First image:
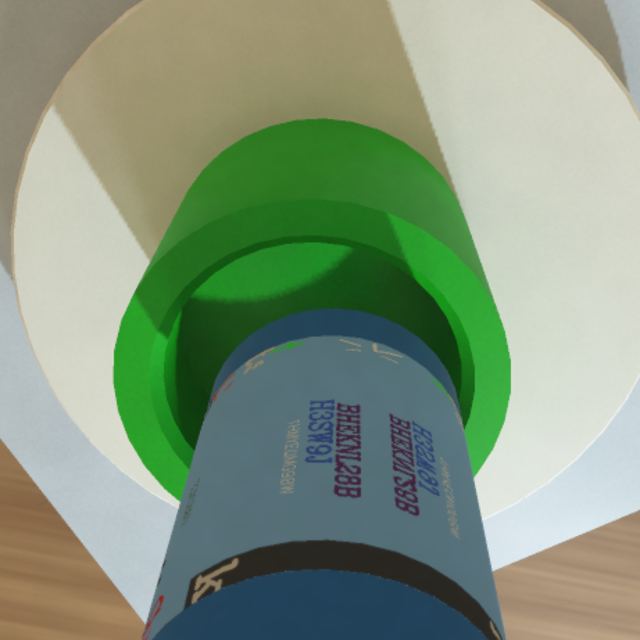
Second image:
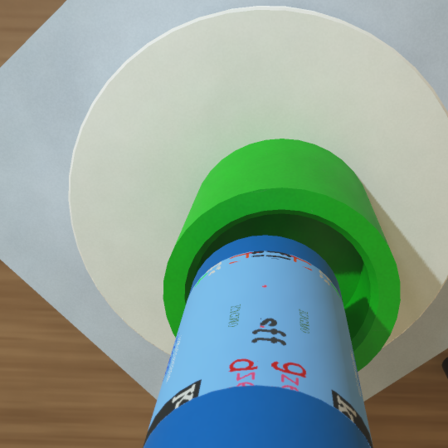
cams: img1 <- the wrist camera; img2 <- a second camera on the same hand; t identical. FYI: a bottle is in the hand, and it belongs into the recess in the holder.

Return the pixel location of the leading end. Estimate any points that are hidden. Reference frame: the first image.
[334, 415]
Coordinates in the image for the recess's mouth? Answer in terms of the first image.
[312, 386]
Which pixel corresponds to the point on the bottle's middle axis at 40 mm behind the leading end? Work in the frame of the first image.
[327, 587]
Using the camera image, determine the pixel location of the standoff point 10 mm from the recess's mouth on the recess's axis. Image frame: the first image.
[309, 418]
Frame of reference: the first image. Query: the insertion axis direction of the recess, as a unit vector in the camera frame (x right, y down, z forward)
[0.00, -0.35, 0.94]
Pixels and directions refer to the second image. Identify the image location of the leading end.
[265, 300]
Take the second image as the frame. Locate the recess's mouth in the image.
[281, 299]
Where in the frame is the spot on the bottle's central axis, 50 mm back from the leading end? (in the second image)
[259, 436]
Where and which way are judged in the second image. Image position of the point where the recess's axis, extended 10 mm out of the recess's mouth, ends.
[281, 319]
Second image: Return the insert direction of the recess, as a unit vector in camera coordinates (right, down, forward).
[0.02, -0.35, 0.94]
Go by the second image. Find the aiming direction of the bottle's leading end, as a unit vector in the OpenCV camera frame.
[0.01, -0.35, 0.94]
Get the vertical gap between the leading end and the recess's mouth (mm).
4.2 mm
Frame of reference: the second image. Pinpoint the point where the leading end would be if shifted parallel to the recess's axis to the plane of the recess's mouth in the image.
[266, 292]
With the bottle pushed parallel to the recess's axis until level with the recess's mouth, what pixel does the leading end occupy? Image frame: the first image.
[334, 401]
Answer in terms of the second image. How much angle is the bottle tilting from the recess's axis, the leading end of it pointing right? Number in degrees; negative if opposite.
-0.3
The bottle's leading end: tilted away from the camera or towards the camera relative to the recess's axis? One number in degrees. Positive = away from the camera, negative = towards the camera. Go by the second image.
+0.1
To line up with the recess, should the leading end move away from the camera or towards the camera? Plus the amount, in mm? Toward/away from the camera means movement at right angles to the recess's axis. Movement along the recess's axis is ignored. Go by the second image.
Away, 2.1 mm
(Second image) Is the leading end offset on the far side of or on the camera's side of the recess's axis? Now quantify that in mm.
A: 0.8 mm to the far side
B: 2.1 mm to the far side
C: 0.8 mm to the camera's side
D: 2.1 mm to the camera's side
D
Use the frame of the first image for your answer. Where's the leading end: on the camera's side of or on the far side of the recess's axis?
Far side
